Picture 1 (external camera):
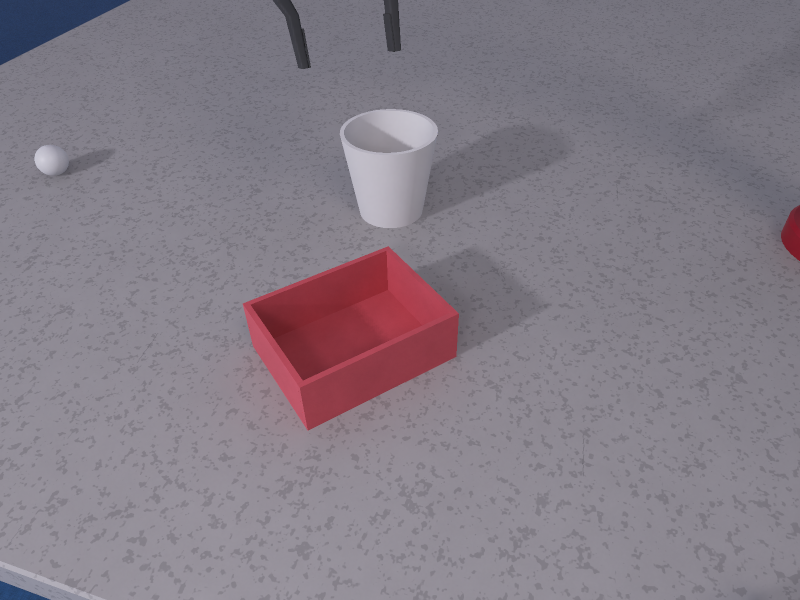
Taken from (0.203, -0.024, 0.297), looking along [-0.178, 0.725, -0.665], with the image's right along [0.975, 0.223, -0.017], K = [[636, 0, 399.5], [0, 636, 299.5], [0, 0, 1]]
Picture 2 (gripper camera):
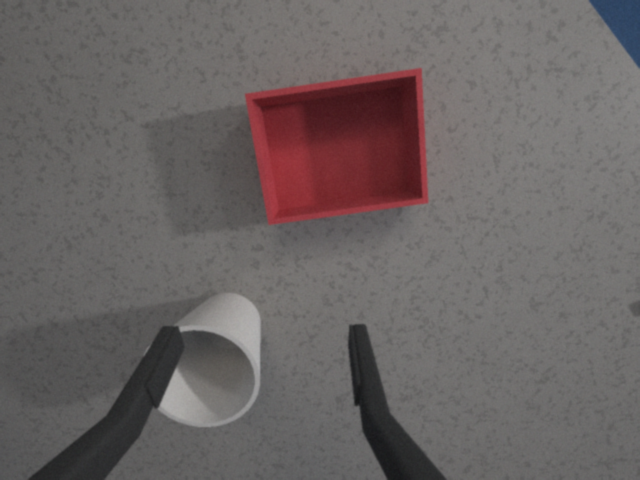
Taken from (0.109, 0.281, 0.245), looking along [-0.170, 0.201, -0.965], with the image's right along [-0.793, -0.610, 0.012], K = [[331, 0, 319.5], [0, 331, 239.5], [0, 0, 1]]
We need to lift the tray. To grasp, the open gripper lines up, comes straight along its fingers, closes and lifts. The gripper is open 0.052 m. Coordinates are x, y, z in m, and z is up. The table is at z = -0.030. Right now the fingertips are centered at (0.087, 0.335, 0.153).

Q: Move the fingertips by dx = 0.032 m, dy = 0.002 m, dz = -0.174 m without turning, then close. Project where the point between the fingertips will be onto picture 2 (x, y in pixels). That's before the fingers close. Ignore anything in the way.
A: (263, 198)

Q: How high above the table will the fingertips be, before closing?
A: 0.009 m

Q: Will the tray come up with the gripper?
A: No.
